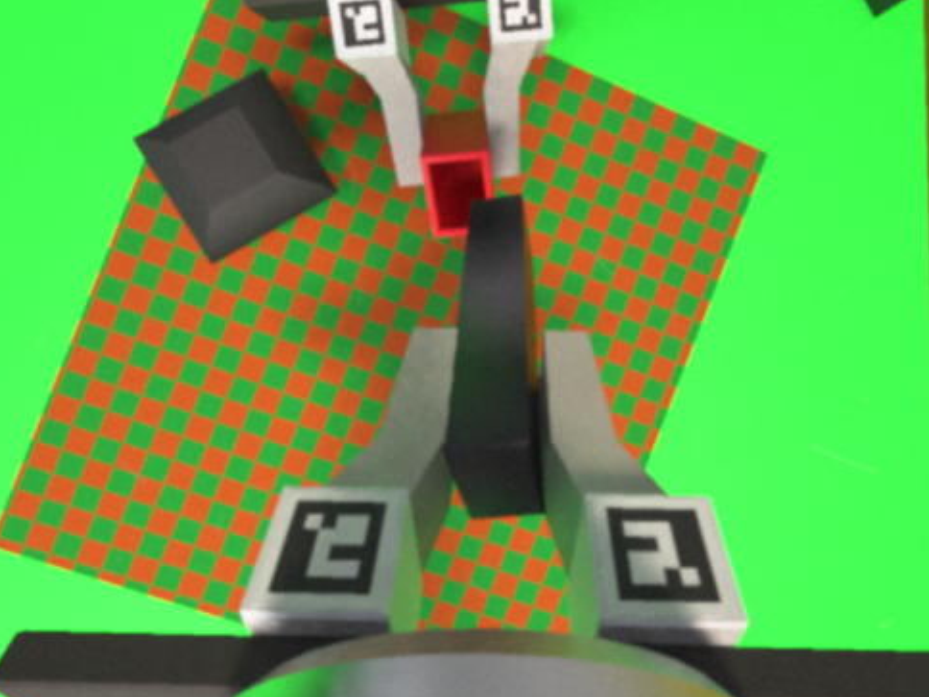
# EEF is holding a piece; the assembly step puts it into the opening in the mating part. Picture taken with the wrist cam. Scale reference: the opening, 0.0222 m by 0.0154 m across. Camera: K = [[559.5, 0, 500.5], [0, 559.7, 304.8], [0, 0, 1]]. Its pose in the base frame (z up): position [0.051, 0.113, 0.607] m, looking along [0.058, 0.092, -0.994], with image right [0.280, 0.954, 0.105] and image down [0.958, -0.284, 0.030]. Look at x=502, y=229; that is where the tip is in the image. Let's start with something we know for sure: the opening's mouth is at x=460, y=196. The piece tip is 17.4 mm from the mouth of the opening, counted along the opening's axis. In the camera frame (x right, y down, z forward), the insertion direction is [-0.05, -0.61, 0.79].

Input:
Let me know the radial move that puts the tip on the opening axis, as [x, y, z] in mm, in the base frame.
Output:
[-4.1, -11.3, 0.0]
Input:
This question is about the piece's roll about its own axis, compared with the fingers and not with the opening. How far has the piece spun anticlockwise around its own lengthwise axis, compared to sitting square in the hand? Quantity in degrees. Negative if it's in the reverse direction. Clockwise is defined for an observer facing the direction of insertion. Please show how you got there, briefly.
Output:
Across its tip, its midline runs from x=480, y=232 to x=525, y=226
Square in the fingers, that would run from x=480, y=228 to x=525, y=229
So it's rolled about 11° anticlockwise
So: 11
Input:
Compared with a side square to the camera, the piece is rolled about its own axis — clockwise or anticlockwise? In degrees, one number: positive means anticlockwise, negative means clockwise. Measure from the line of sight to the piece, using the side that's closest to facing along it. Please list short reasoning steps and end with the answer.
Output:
Across its tip, its midline runs from x=480, y=232 to x=525, y=226
Square to the camera, that would run from x=480, y=228 to x=525, y=229
So it's rolled about 11° anticlockwise
So: 11
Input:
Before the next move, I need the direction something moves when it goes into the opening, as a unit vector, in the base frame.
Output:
[-0.56, 0.20, -0.81]
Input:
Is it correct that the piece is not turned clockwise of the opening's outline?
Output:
Yes
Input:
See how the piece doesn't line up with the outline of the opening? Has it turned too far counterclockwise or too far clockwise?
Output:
counterclockwise
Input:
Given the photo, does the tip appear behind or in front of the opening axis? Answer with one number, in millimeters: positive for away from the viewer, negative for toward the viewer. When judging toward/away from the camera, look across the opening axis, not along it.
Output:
1.4
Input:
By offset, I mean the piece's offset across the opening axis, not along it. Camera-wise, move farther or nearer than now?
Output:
Nearer
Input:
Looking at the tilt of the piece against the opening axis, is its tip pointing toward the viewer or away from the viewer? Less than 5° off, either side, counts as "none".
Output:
none
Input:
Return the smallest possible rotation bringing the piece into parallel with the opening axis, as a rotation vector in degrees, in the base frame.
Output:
[-3, 0, 2]
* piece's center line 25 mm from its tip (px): x=501, y=282
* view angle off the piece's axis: 31°
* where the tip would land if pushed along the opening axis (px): x=500, y=199
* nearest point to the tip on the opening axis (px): x=459, y=225
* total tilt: 4°
